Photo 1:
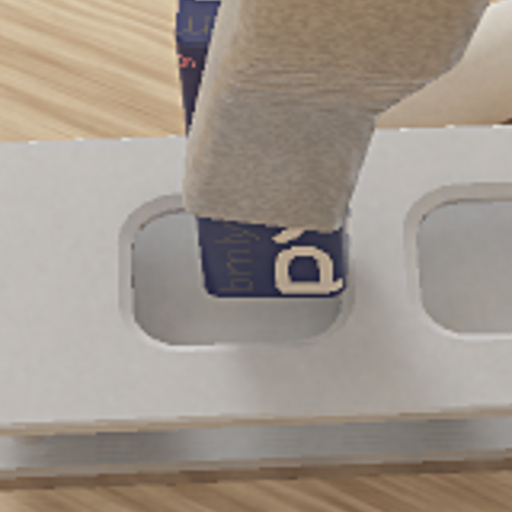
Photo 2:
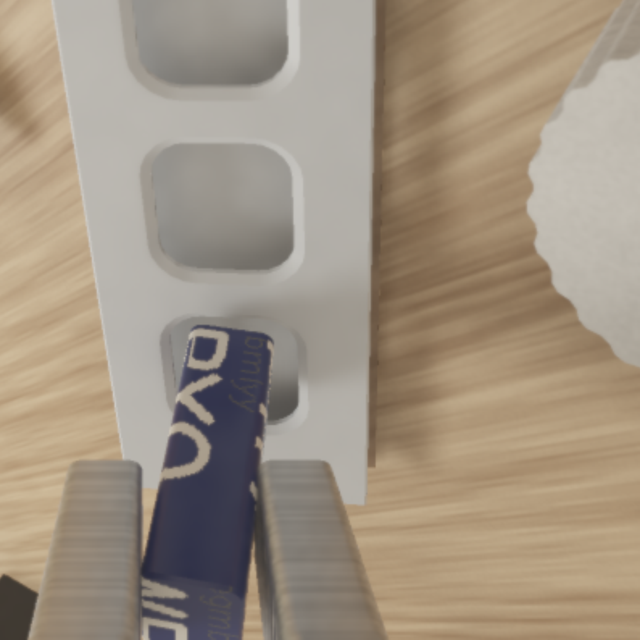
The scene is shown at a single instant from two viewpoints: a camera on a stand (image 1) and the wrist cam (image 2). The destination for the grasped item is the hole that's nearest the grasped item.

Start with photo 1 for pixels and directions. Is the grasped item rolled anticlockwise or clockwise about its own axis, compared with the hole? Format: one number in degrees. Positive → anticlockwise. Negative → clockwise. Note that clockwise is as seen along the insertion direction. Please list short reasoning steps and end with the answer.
Across its tip, its midline runs from [210, 257] to [345, 257]
Matched to the hole, that would run from [210, 261] to [345, 252]
So it's rolled about 5° clockwise
So: -5

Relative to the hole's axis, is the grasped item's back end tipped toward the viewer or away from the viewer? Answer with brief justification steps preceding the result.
If it were straight, the grasped item would be seen about 40° from end-on
It's seen about 42° from end-on
Its back end leans 42 - 40 = 2° away from the viewer, so its tip points toward the viewer
So: away

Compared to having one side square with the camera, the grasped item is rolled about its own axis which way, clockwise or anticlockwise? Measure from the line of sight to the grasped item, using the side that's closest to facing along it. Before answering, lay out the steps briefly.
Across its tip, its midline runs from [210, 257] to [345, 257]
Square to the camera, that would run from [210, 263] to [345, 250]
So it's rolled about 7° clockwise
So: clockwise
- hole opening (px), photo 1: [235, 269]
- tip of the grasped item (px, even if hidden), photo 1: [277, 257]
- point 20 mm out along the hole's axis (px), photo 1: [231, 147]
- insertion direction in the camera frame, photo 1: [-0.02, 0.64, 0.76]
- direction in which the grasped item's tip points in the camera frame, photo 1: [0.03, 0.67, 0.75]
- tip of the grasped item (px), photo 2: [230, 362]
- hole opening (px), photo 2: [234, 376]
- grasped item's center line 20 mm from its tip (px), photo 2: [212, 478]
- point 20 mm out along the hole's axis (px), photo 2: [221, 487]
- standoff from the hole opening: 1.6 mm
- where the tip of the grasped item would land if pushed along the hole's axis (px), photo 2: [231, 354]
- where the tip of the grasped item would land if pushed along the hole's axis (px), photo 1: [278, 266]

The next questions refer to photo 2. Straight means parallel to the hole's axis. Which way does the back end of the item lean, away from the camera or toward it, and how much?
Away from the camera, 3 degrees.

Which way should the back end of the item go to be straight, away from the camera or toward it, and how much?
Toward the camera, 3 degrees.

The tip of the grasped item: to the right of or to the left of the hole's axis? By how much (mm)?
0.8 mm left
